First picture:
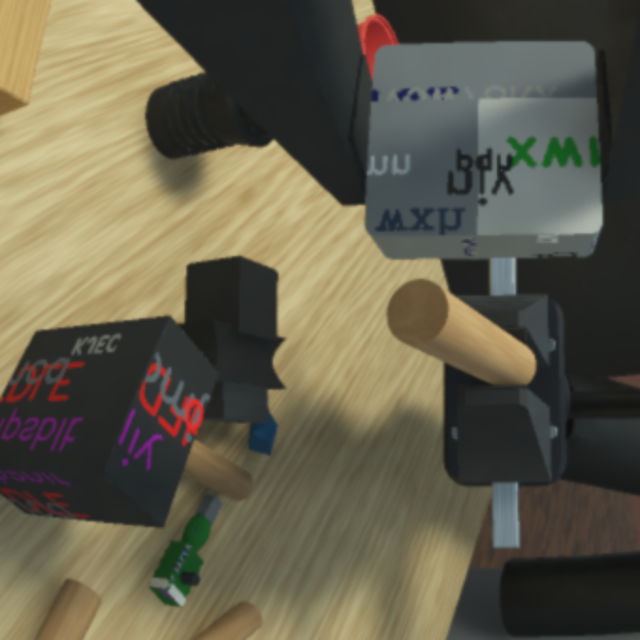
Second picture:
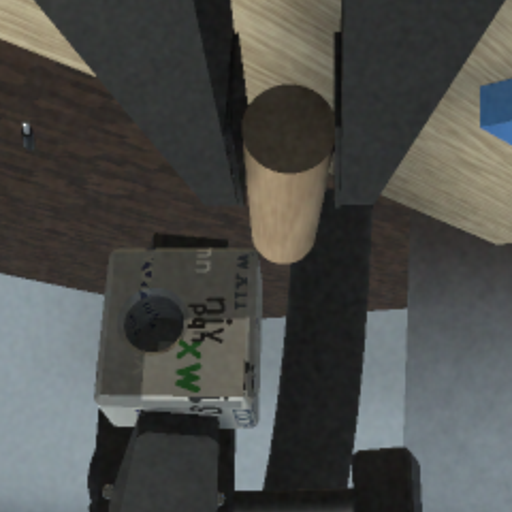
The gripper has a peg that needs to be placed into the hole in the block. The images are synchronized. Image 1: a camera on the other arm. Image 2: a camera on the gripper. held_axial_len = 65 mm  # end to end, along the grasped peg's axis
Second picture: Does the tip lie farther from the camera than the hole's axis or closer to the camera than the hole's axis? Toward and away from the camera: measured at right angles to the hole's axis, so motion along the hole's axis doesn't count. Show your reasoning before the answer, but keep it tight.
The second picture: tip at [283, 232], hole at [152, 321]
The first picture: tip at [417, 311], hole at [487, 144]
Let g be the gap along the axis, d the offset away from the second picture's camera, and s the offset to the right in the second picture
s ≈ 32.5 mm
In the second picture it looks 5.1 mm out along the axis: 0.43 g + 0.88 d - 0.17 s = 5.1
In the first picture it looks 30.8 mm out along the axis: 0.38 g - 0.37 d + 0.85 s = 30.8
Solving: g = 13.6 mm, d = 5.4 mm
=> Farther
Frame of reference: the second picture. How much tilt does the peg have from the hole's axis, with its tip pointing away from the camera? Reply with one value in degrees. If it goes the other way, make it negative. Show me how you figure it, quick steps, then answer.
Tip at [283, 232]
50 mm back along its center line: [287, 160]
If it were straight, that would be at [269, 85]
The difference has a component of 70.3 px closer to the camera
At about 5.06 px/mm, that's 70.3 / 5.06 = 13.9 mm
Its rear end leans asin(13.9 / 50) = 16° that way, so its tip points farther from the camera
=> 16
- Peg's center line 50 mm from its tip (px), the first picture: [495, 356]
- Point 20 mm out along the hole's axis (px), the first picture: [491, 179]
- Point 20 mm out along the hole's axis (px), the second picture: [134, 282]
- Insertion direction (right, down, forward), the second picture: [-0.02, 0.45, 0.89]
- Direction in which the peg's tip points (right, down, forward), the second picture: [-0.09, 0.19, 0.98]
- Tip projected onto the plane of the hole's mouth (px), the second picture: [286, 261]
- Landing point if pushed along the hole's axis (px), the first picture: [406, 298]
